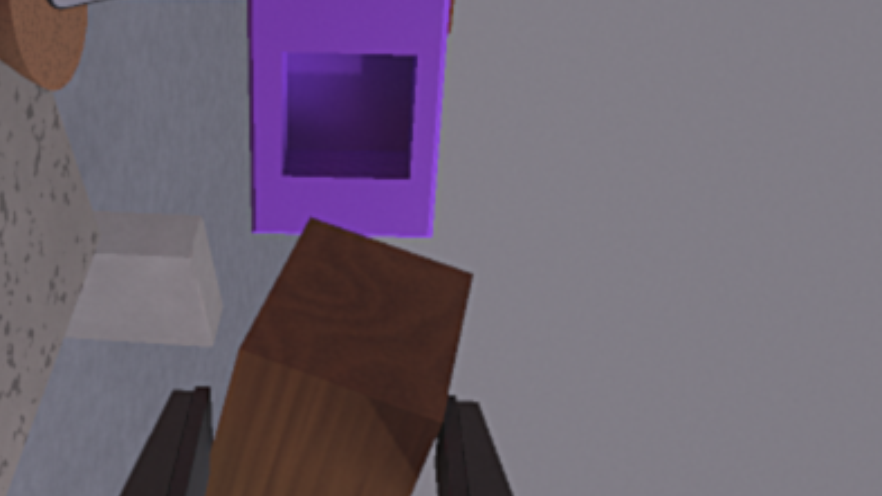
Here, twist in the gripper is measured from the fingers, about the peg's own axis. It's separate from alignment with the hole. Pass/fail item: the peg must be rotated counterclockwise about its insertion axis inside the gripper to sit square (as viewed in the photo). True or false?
True
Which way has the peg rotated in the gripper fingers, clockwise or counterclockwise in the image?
Clockwise
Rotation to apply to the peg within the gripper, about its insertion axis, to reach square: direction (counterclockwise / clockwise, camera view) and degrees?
counterclockwise, 14°
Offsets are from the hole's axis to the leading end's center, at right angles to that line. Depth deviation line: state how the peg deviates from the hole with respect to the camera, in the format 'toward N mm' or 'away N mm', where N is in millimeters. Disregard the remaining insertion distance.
away 1.7 mm
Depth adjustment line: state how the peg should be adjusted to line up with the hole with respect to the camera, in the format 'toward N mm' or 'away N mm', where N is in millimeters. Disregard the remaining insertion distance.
toward 1.7 mm
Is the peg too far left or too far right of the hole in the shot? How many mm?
Right, 4.0 mm
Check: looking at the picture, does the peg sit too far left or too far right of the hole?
Too far right
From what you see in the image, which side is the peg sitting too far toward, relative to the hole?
The right
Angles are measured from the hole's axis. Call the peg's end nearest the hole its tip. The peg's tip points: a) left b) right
b
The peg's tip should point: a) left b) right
a
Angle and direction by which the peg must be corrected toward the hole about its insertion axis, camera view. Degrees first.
14° counterclockwise
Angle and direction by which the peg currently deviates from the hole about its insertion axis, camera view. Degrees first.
14° clockwise
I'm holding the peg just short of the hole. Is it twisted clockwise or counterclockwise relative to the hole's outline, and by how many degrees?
Clockwise, 14 degrees.
